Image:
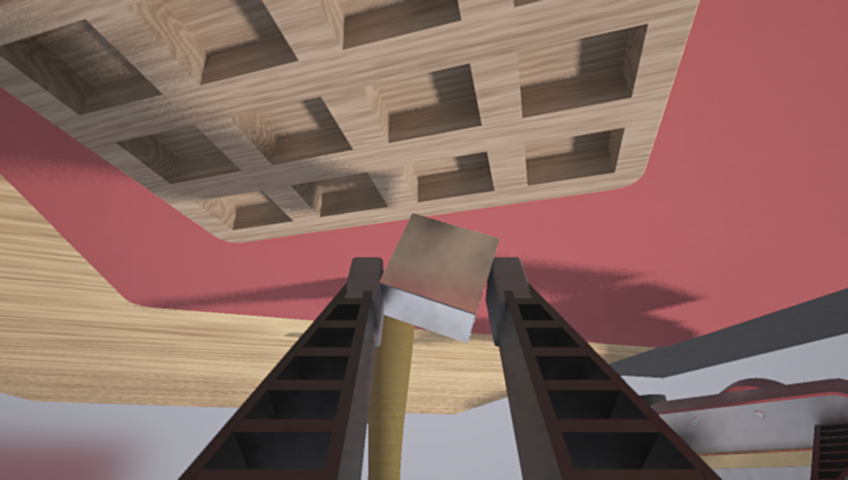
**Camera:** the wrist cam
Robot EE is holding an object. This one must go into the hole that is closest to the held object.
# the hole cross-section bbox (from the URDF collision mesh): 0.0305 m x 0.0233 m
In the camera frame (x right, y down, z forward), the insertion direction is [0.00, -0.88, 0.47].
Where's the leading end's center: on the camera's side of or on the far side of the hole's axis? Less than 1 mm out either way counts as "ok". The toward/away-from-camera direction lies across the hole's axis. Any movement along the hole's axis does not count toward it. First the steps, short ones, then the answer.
Leading end at (452, 244), hole at (449, 179)
Gap along the axis ≈ 26.0 mm
Pushed straight in, it lands at (450, 181)
Its miss has a component of 2.8 px away from the camera
Scale that way ≈ 1.66 px/mm
Offset = 2.8 / 1.66 = 1.7 mm
Final answer: far side
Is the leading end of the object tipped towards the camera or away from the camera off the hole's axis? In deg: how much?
away, 8 deg
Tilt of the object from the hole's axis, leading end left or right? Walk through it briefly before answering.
Leading end at (452, 244)
20 mm back along its center line: (433, 293)
If it were straight, that would be at (455, 299)
The difference has a component of 21.0 px left
At about 3.18 px/mm, that's 21.0 / 3.18 = 6.6 mm
Its rear end leans asin(6.6 / 20) = 19° that way, so its leading end points right
Final answer: right
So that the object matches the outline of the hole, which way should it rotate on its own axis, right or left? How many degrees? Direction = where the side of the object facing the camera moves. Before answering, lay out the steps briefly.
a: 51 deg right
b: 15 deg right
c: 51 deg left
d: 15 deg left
Across its leading end, its midline runs from (412, 231) to (494, 256)
Matched to the hole, that would run from (413, 238) to (494, 250)
So it's rolled about 15° right
Final answer: d
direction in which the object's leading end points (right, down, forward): [0.34, -0.78, 0.53]
